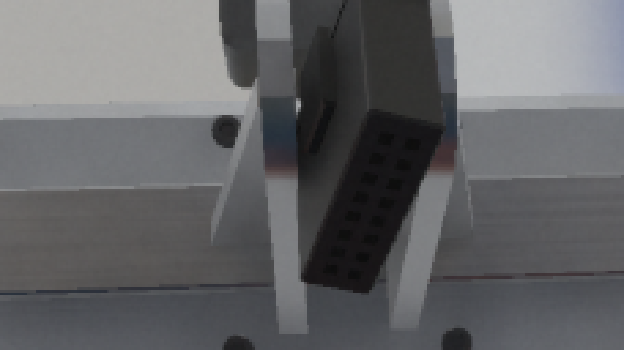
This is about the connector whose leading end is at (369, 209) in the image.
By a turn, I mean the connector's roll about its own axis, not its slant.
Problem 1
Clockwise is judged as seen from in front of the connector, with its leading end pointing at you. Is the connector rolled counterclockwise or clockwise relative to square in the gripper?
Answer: clockwise
